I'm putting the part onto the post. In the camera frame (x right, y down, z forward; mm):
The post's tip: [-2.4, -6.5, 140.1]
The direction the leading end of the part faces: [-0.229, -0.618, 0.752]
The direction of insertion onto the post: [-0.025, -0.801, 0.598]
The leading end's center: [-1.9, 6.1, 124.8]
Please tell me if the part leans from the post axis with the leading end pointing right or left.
Left
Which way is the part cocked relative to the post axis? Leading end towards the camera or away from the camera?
Away
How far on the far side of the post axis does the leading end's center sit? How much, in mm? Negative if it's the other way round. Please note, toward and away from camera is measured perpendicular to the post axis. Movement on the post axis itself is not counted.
-4.7
